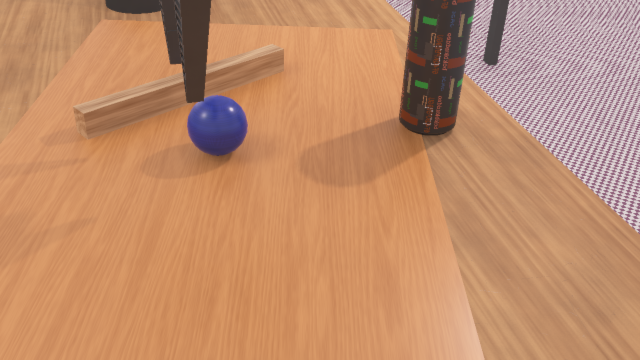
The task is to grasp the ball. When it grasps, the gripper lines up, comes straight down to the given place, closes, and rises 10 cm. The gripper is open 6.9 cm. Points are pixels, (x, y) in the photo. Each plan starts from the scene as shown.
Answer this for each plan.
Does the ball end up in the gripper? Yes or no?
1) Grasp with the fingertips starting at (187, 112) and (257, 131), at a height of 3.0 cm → Yes
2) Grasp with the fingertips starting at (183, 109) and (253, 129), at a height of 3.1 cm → Yes
